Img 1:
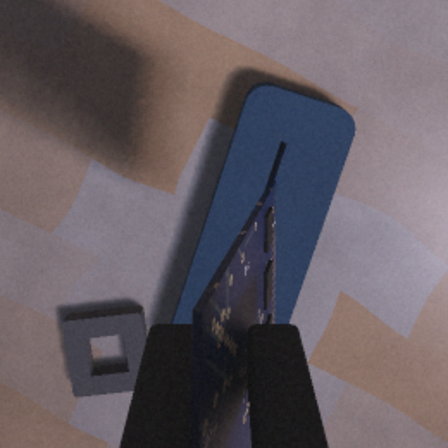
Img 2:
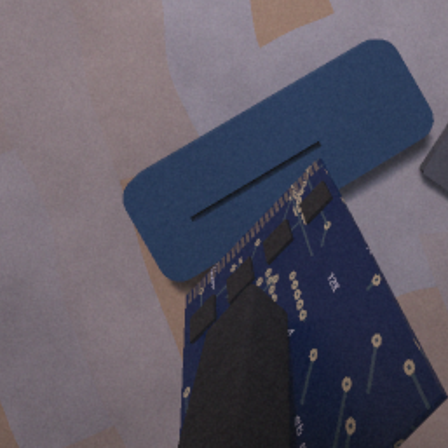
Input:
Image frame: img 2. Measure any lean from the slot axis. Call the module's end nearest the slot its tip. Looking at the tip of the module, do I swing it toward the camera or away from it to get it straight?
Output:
Away

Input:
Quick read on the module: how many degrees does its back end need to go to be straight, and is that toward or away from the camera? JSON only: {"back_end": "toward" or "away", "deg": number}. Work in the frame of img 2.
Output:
{"back_end": "toward", "deg": 15}

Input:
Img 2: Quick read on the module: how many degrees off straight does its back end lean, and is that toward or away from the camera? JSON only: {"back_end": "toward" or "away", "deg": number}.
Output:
{"back_end": "away", "deg": 15}

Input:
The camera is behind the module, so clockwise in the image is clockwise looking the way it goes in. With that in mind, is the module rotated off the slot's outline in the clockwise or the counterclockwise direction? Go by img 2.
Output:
It's rotated off in the counterclockwise direction.

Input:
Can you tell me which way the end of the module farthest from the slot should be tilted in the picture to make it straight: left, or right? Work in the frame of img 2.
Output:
Left

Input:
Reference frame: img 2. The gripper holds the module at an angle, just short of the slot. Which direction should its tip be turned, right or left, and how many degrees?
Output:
Right, 9 degrees

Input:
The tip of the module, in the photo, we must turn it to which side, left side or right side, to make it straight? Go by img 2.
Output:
right
